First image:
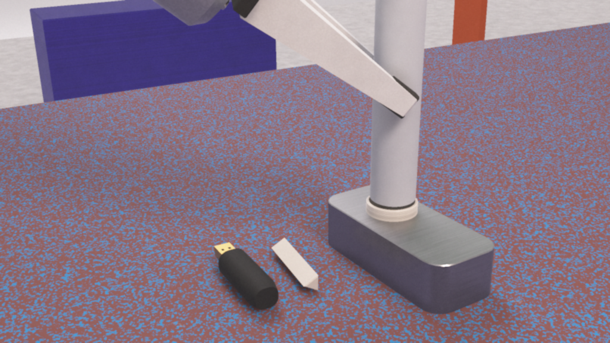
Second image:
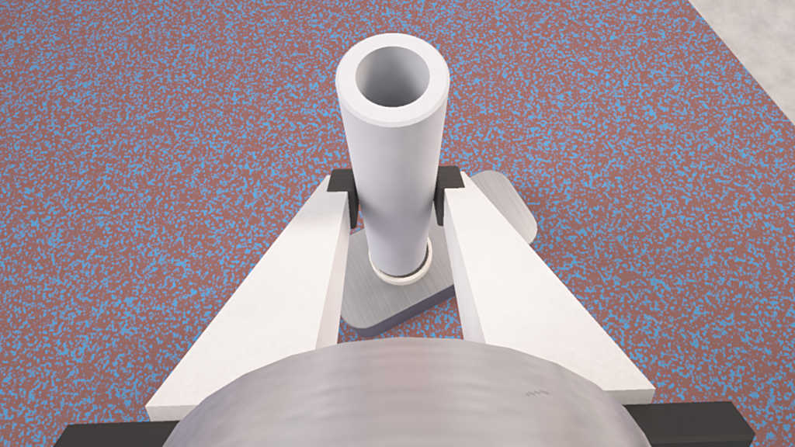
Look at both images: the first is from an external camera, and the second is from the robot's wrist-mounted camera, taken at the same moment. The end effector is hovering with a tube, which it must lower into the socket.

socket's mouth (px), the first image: (392, 200)
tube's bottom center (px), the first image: (392, 196)
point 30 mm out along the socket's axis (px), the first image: (393, 142)
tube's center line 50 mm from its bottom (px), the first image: (396, 98)
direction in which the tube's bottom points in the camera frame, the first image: [0.01, 0.91, 0.42]
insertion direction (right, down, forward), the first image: [0.01, 0.93, 0.38]
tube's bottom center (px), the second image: (397, 248)
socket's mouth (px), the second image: (400, 250)
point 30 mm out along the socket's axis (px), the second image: (395, 222)
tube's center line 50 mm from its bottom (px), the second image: (396, 194)
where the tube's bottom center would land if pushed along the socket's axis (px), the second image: (397, 249)
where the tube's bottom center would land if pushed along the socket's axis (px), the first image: (392, 199)

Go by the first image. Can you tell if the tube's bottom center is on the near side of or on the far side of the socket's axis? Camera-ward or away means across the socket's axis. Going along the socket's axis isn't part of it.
far side

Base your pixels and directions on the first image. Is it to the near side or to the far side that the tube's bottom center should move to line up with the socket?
near side

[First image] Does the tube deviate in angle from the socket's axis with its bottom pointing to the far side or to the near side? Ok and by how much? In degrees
far side, 3 degrees

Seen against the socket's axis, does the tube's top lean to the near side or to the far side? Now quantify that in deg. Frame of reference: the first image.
near side, 3 degrees
